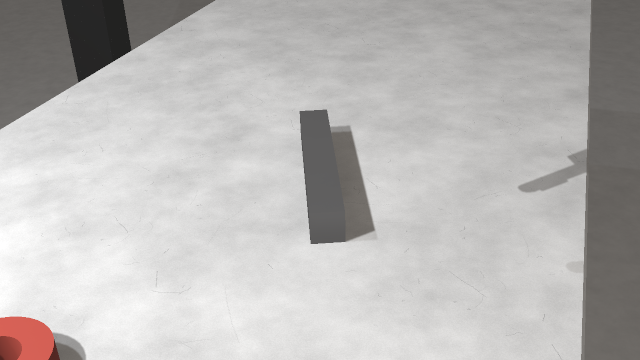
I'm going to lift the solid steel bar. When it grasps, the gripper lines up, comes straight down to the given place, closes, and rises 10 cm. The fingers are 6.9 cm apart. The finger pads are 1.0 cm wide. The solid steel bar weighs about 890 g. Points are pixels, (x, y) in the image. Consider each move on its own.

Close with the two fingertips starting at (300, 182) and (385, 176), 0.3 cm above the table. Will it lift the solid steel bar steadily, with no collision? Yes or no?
Yes

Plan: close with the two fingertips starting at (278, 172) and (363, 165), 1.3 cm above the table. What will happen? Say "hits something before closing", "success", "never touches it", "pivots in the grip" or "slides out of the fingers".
success

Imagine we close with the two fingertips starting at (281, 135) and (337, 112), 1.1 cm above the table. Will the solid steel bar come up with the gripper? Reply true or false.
false

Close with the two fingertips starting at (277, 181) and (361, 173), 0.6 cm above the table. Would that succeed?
Yes

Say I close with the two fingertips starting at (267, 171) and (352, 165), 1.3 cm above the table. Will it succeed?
Yes.

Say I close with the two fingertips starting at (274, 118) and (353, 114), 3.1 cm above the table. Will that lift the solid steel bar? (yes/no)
no

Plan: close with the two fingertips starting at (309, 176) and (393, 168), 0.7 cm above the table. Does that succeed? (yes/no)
no

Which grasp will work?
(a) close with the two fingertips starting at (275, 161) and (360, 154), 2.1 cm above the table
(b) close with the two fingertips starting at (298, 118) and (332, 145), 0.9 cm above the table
(a)

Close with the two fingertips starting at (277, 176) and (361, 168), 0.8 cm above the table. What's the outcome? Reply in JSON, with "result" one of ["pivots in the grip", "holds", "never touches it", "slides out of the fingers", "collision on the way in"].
{"result": "holds"}
